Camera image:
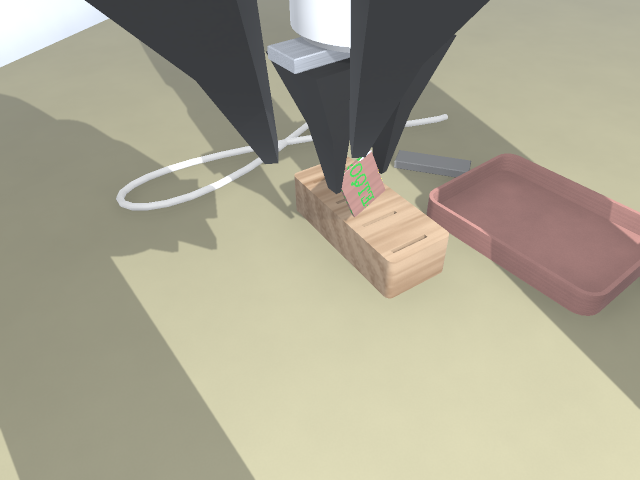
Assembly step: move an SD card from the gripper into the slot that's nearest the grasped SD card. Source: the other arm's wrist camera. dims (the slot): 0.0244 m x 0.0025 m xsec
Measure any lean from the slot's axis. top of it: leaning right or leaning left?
left
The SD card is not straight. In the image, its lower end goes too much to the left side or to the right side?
right
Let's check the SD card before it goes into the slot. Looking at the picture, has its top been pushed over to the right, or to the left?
Left
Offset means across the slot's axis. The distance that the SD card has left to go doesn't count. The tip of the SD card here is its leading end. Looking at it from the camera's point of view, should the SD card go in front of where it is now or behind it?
behind
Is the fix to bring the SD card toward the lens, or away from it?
Away from the lens, 4.7 mm.
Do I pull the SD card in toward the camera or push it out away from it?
Push it out away from the camera, 4.7 mm.
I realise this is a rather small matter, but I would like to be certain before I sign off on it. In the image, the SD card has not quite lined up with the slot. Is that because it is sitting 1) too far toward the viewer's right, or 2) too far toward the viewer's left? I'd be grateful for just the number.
2
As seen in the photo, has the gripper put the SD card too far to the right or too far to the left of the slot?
It has put it too far to the left.
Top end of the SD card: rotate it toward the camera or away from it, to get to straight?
Away
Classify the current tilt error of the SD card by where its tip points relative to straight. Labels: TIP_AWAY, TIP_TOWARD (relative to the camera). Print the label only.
TIP_AWAY
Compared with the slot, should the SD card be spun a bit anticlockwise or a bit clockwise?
clockwise
